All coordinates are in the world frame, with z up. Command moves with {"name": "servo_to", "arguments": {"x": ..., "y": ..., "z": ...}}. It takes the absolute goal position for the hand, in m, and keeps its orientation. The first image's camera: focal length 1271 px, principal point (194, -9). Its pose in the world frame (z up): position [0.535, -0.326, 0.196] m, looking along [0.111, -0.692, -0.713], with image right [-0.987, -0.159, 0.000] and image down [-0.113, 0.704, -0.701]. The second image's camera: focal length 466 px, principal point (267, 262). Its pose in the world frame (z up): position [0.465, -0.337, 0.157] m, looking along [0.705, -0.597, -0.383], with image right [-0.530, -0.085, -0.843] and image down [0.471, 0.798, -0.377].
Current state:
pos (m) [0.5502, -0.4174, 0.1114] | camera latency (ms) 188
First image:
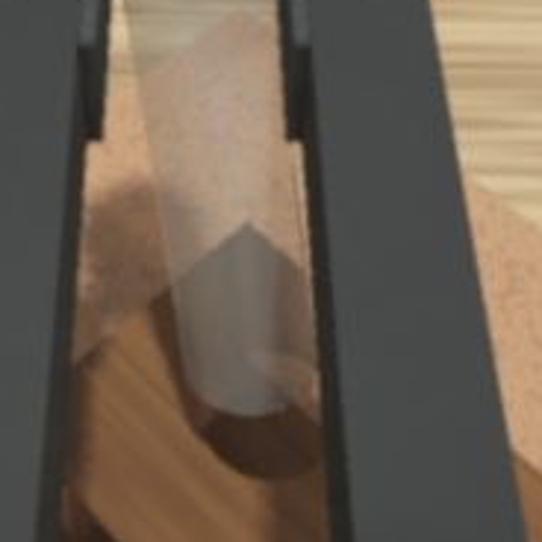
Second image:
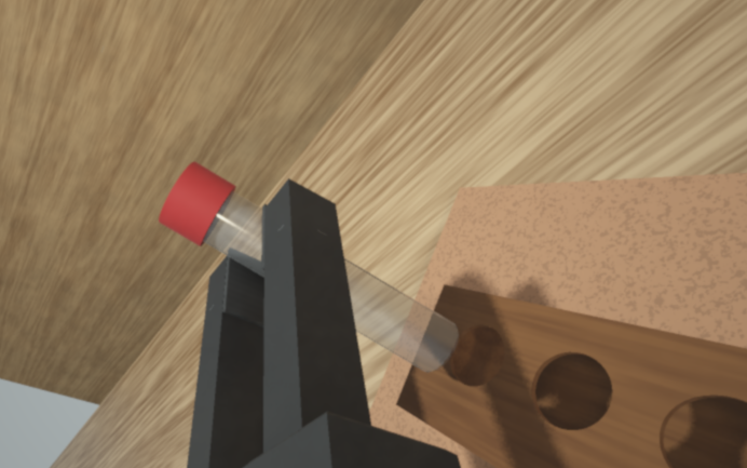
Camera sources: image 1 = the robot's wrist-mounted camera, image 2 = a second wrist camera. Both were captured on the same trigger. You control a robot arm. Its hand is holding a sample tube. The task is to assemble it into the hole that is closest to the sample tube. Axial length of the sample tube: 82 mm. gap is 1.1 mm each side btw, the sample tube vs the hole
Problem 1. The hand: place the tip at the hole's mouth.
{"name": "servo_to", "arguments": {"x": 0.5479, "y": -0.4184, "z": 0.0999}}

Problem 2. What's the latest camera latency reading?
188 ms
